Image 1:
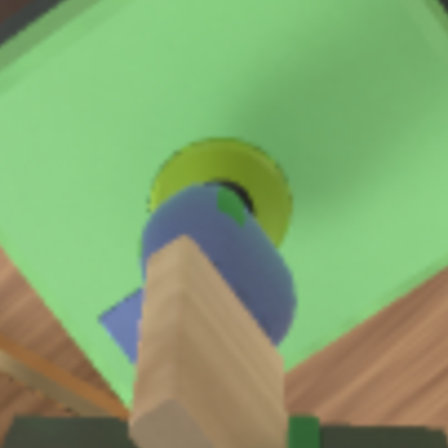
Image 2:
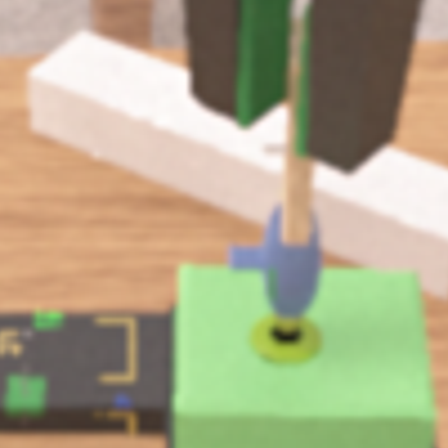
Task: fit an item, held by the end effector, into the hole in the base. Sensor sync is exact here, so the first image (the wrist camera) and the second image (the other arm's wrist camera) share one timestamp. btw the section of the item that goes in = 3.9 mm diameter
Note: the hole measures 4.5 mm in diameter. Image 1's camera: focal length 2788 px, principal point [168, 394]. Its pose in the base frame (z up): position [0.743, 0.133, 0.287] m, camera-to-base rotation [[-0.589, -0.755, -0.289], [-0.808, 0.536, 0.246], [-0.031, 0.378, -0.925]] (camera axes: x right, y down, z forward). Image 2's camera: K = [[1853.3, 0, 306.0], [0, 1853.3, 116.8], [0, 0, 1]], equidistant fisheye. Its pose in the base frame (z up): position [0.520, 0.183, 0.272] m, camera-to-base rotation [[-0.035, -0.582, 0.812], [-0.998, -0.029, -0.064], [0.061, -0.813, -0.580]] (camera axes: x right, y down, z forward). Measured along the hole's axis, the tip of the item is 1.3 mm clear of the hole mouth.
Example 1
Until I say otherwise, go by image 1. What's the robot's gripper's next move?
It's lined up and straight, so guide it straight in.
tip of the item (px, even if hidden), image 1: [220, 217]
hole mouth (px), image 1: [220, 211]
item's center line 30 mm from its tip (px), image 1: [212, 388]
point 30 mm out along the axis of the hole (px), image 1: [213, 379]
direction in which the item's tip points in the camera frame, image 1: [0.03, -0.38, 0.93]
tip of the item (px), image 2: [286, 326]
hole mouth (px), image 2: [286, 334]
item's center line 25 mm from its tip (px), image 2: [298, 172]
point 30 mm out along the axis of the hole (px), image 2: [300, 147]
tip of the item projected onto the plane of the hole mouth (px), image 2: [286, 334]
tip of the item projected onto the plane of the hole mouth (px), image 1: [220, 211]
